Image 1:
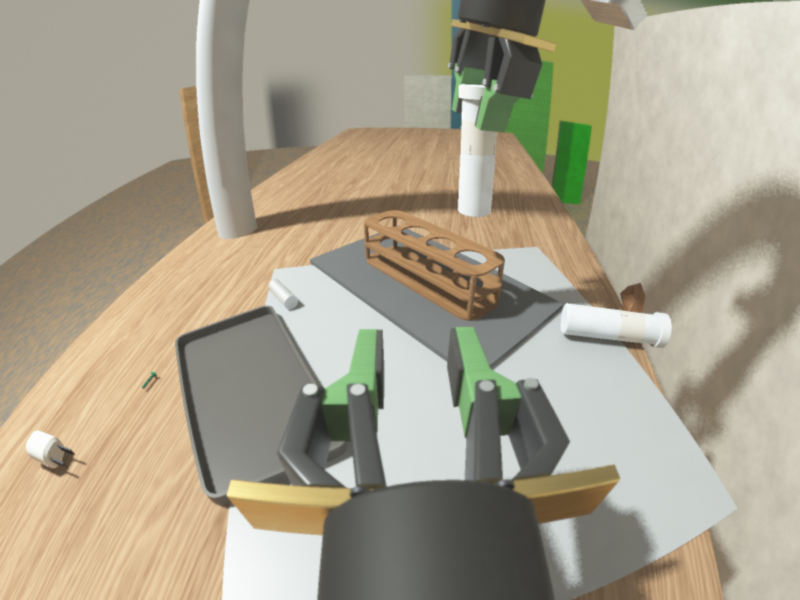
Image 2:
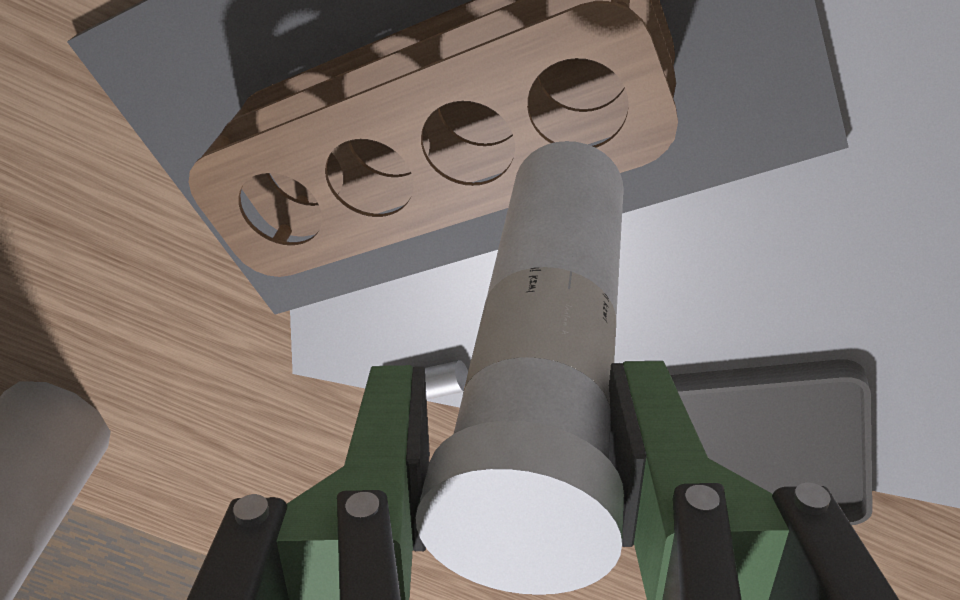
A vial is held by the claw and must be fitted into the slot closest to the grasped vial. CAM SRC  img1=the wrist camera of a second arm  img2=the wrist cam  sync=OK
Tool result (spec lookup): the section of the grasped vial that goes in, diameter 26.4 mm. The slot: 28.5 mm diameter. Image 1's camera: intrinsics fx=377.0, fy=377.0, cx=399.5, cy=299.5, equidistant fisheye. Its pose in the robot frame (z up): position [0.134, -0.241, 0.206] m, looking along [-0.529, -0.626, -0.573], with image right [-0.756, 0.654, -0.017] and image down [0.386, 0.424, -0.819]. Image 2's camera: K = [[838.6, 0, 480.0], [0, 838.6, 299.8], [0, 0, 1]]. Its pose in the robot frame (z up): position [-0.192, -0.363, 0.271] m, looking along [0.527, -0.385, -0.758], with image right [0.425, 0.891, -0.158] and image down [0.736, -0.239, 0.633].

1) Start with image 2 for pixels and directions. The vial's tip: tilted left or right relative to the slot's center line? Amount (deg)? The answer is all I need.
0.0°
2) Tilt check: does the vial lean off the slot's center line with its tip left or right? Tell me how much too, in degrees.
0.0°
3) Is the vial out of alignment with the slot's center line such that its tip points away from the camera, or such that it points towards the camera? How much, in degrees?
0.0°
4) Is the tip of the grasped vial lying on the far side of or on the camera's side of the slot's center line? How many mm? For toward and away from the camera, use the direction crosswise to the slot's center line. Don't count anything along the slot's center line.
0.2 mm to the far side
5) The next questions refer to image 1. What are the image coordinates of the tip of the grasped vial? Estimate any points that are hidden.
(474, 211)
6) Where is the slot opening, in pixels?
(470, 257)
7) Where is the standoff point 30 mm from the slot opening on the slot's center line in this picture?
(473, 225)
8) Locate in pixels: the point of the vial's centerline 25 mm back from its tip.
(476, 182)
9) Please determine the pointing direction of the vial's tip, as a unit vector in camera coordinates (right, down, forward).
[0.02, 0.82, 0.57]
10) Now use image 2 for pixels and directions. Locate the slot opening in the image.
(577, 106)
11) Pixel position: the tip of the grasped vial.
(568, 187)
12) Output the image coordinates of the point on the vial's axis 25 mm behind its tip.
(559, 247)
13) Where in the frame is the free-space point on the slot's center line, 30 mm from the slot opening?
(569, 160)
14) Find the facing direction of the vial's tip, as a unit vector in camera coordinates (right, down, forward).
[0.16, -0.63, 0.76]
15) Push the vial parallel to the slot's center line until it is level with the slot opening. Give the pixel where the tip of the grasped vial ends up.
(580, 107)
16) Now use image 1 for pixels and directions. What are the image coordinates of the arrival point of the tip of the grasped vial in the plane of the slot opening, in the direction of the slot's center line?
(470, 257)
